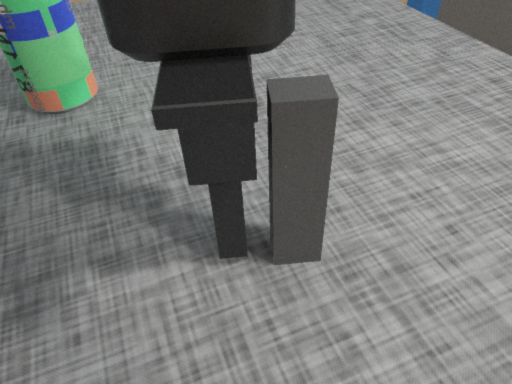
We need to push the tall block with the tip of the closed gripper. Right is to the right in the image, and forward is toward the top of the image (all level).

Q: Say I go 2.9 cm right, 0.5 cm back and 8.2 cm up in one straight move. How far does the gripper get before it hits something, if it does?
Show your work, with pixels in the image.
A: Path of the gripper's tip: (232, 235) to (297, 89)
Height above the table: 0.6 cm to 8.8 cm
After 2.1 cm, a finger hits the tall block at (272, 117).
Answer: About 2.1 cm
